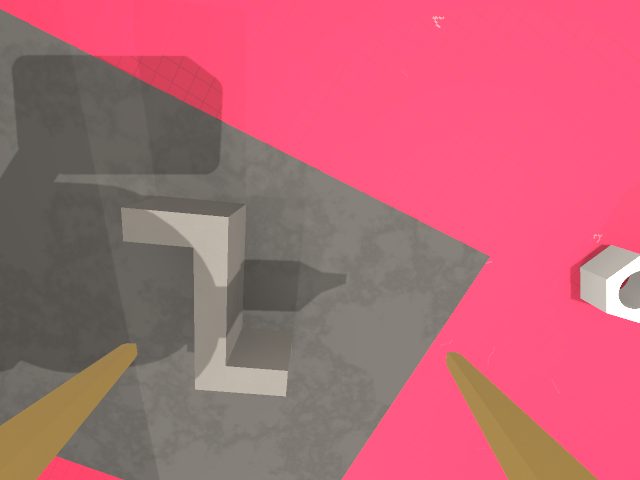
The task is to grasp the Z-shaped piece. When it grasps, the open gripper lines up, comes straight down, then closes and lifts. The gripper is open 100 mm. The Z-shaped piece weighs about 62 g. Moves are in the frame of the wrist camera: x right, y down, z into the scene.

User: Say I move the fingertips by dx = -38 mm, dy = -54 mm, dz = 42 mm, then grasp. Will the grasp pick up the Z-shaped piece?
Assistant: No

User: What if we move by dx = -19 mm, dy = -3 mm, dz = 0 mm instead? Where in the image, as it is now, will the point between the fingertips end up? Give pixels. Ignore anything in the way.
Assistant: (233, 342)

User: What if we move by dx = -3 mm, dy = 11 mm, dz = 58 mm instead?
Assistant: (296, 334)

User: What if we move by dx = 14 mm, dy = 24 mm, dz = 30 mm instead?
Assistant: (332, 385)

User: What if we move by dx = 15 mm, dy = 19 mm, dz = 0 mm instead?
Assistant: (338, 413)

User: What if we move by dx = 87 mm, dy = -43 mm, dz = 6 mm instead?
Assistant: (547, 222)

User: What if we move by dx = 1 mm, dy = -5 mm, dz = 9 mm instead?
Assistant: (297, 329)

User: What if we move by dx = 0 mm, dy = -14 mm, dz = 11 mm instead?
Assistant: (294, 303)

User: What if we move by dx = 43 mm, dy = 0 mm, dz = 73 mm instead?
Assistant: (382, 306)
